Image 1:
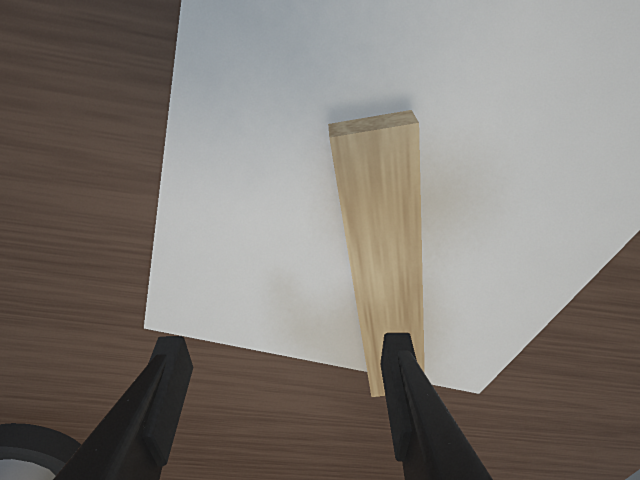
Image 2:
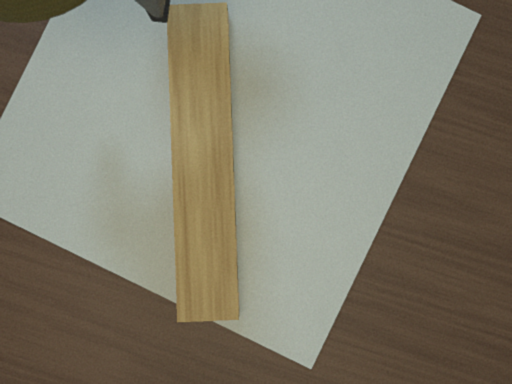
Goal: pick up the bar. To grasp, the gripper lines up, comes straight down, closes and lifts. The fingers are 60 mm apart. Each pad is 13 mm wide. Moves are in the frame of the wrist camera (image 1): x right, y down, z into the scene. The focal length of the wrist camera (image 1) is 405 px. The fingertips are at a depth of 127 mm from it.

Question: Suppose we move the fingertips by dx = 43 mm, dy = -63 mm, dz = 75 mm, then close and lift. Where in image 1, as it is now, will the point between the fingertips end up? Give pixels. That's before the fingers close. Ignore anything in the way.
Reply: [384, 183]

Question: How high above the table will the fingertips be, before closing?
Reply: 7 mm

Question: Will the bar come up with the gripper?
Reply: Yes

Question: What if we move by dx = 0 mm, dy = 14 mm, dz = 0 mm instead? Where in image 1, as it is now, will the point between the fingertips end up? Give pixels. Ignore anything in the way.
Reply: [285, 393]

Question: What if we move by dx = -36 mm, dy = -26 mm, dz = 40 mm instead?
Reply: [205, 260]

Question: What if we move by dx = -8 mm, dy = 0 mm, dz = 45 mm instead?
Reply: [274, 321]

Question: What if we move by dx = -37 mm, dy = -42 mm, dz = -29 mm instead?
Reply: [120, 209]

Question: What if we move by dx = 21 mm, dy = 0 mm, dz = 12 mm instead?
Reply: [349, 340]

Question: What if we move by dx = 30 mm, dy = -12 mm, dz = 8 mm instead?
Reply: [378, 307]

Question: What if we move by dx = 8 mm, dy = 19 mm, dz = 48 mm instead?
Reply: [313, 363]
